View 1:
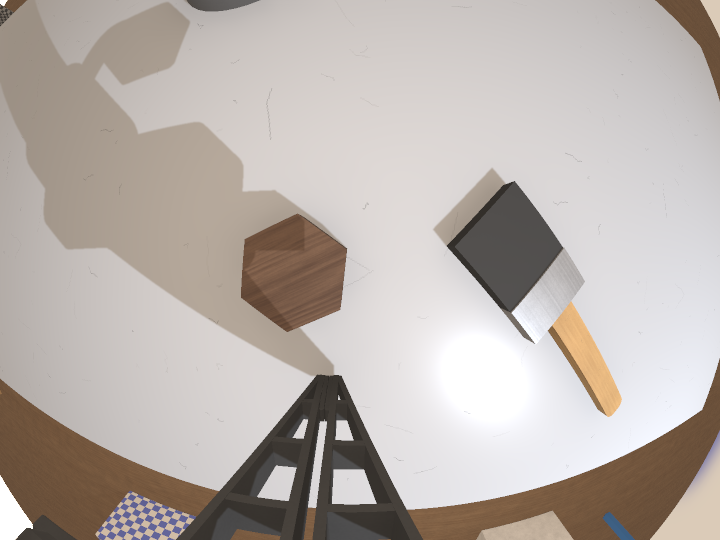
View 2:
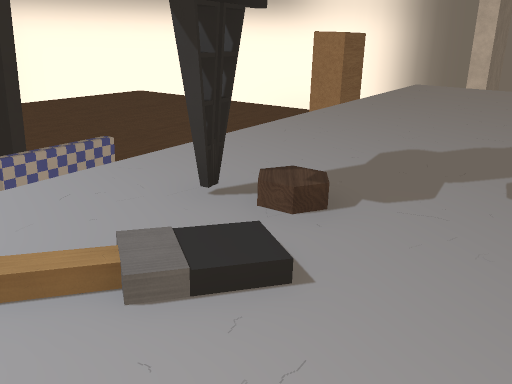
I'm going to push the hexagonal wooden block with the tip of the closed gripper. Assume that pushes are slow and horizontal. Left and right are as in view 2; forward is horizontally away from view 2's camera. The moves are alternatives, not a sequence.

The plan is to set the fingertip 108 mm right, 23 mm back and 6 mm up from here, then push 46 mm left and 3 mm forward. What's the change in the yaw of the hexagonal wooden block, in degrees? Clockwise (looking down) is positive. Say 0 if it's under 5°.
24

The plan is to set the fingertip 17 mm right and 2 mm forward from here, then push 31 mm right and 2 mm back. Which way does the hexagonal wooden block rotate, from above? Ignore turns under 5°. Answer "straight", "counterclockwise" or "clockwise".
clockwise

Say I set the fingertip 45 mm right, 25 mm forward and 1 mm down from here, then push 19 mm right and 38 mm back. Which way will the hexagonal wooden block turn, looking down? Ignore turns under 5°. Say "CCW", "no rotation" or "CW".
CW

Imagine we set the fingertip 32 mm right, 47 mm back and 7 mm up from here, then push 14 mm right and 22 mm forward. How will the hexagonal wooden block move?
It slides along with almost no turn.

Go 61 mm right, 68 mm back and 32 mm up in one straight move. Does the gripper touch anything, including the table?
No.
